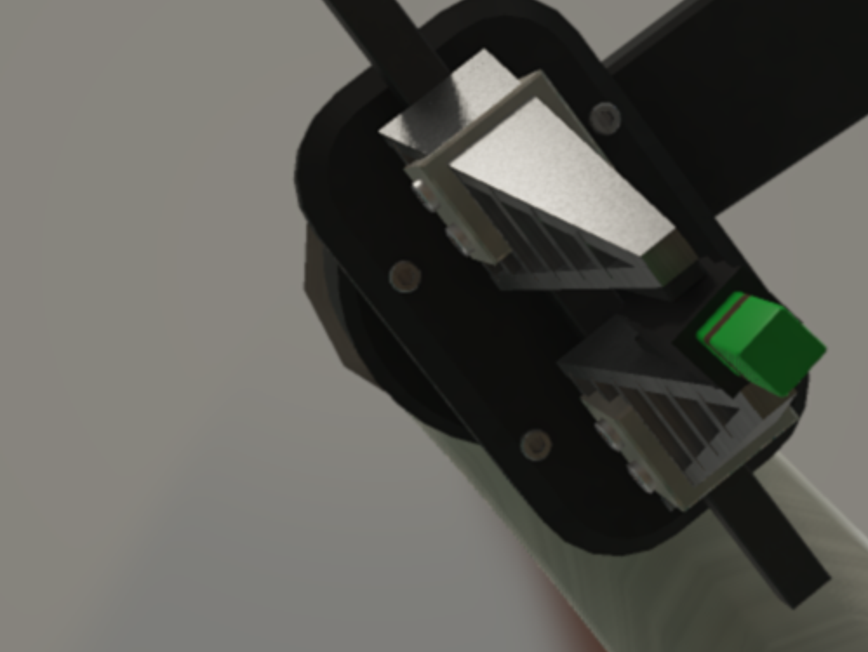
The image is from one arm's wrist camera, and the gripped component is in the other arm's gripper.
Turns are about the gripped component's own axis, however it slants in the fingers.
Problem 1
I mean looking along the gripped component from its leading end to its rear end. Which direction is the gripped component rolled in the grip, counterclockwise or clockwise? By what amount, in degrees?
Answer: Counterclockwise, 10°
